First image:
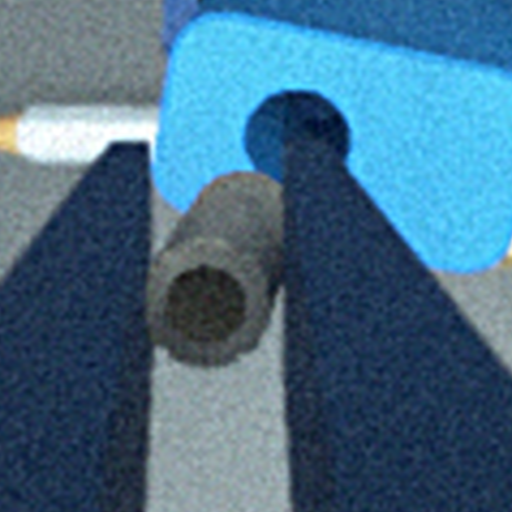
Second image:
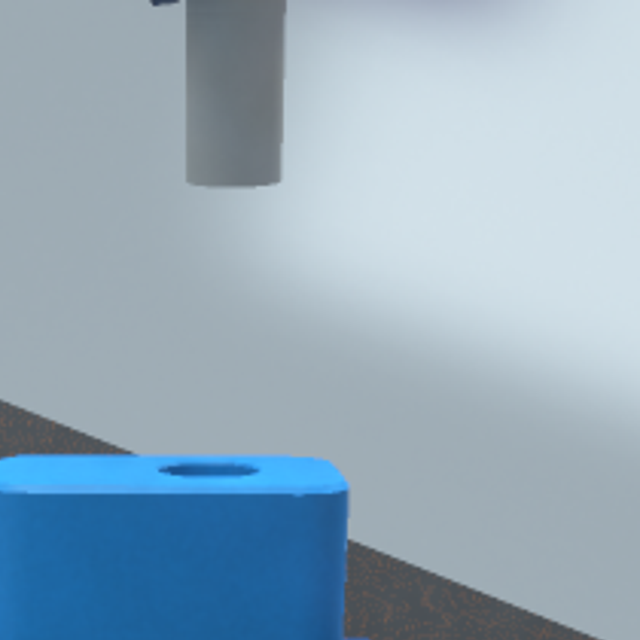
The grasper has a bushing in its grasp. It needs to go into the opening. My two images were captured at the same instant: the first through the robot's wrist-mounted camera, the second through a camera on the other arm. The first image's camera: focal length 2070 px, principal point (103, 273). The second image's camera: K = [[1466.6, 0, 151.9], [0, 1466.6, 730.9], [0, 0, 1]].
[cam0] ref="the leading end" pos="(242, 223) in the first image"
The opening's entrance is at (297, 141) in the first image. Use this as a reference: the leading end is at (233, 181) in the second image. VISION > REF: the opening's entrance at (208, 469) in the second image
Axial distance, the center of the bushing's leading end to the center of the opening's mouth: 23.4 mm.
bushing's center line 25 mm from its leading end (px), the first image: (211, 291)
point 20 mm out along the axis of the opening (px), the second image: (212, 225)
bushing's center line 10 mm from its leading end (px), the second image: (235, 45)
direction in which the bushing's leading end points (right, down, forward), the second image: [0.02, 0.89, 0.47]
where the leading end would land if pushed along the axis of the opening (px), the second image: (227, 469)
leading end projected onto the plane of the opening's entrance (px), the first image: (277, 136)
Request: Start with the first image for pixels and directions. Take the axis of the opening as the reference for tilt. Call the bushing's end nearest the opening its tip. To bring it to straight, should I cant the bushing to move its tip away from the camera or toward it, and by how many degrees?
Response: Tip toward the camera, 9°
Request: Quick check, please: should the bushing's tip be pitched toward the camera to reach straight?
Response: Yes
